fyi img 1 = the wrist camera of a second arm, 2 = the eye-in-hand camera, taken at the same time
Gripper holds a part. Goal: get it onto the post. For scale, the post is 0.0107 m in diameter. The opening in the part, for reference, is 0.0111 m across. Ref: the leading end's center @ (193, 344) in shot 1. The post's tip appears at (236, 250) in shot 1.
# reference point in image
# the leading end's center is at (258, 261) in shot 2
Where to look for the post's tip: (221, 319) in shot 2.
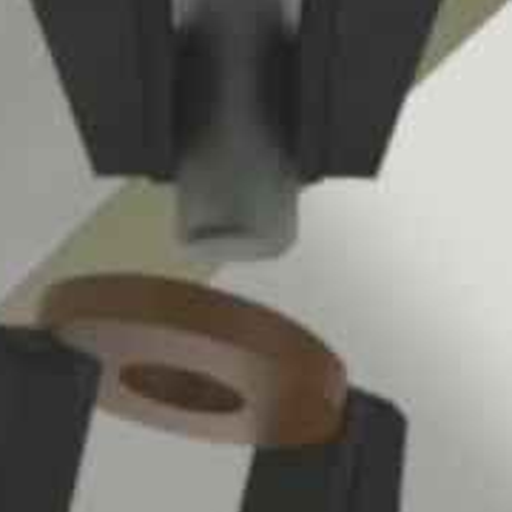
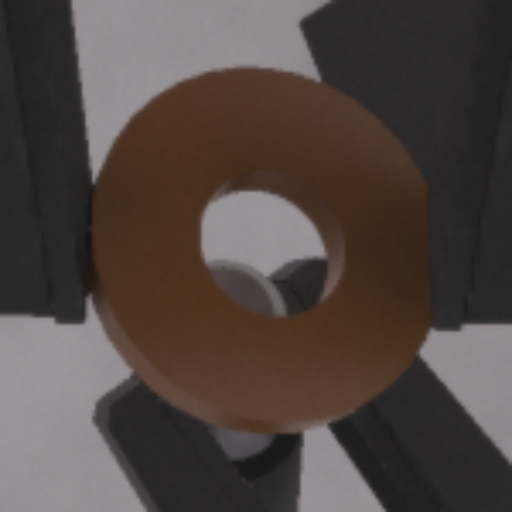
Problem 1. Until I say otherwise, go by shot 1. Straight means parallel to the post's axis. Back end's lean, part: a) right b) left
b
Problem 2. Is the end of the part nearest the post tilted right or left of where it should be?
right
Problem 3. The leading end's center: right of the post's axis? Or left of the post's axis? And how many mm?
left, 3.7 mm
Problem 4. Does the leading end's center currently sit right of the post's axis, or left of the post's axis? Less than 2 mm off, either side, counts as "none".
left
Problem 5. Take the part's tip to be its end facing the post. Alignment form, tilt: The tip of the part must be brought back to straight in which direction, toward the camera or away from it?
The tip must be brought back 10° toward the camera.
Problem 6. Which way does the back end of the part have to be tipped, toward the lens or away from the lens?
Away from the lens
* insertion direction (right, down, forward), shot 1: [0.00, -0.99, 0.13]
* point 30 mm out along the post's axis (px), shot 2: (204, 174)
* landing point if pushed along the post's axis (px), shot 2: (259, 295)
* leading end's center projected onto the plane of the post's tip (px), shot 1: (193, 249)
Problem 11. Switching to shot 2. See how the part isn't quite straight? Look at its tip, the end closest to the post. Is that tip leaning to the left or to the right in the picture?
Left
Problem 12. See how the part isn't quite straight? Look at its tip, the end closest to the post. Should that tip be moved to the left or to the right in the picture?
Right
